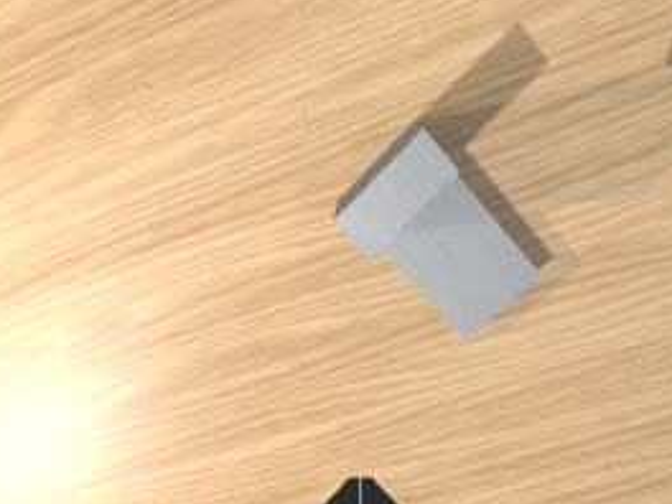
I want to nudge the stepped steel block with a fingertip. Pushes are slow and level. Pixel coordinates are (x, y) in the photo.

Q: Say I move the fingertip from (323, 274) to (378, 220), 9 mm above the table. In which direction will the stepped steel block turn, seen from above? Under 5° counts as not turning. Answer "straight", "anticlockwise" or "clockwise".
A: clockwise
